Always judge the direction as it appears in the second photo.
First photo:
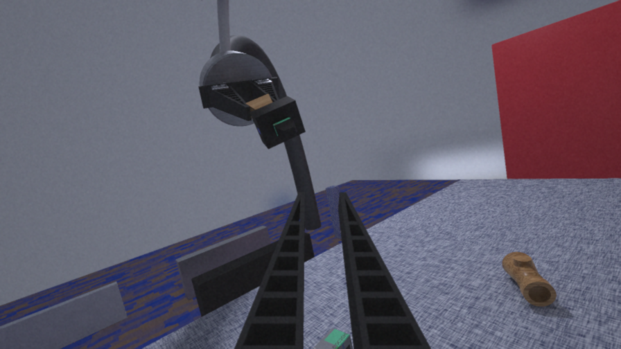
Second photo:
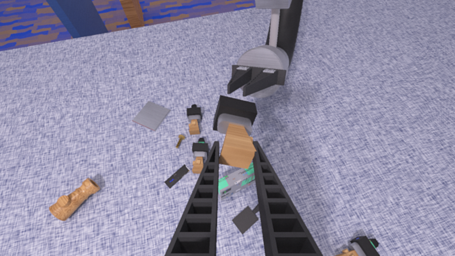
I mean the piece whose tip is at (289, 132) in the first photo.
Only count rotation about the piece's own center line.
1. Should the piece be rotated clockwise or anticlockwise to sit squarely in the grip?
Anticlockwise

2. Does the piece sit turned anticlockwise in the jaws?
No
